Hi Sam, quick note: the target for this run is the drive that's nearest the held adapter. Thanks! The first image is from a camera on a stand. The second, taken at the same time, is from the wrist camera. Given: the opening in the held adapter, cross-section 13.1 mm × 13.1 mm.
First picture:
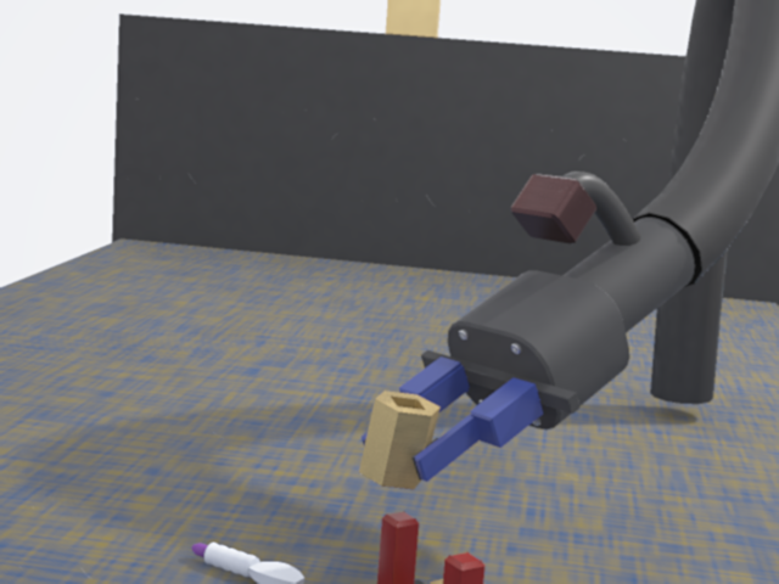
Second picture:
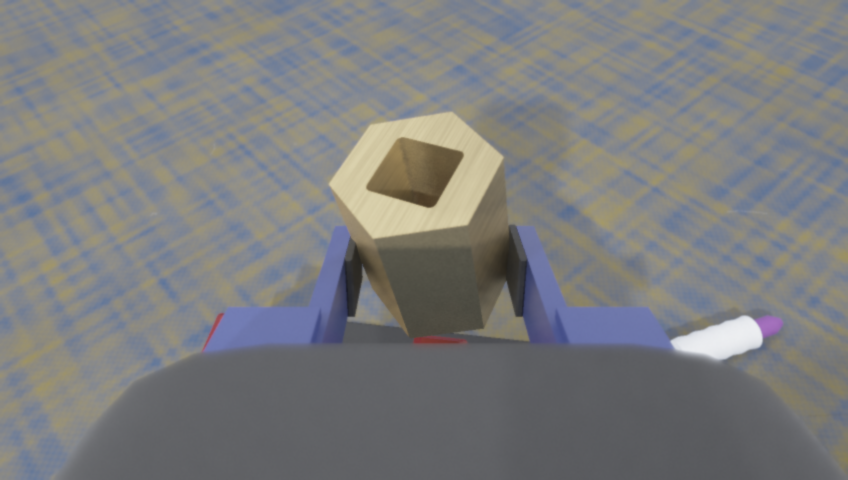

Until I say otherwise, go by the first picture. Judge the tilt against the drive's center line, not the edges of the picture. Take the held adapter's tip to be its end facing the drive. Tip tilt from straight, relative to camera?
2° away from the camera.

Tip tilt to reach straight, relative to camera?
2° toward the camera.

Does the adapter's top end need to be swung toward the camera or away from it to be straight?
The top end needs to be swung away from the camera.

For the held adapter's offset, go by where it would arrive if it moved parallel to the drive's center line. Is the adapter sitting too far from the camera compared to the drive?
No

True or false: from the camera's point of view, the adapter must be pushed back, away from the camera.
True

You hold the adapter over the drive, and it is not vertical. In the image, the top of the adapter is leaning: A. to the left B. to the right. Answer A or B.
B

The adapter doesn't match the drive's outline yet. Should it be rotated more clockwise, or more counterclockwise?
It should be rotated more counterclockwise.

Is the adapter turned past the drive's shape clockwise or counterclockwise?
clockwise

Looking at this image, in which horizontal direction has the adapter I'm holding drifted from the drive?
To the left.

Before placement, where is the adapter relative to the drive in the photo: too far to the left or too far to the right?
It's too far to the left.
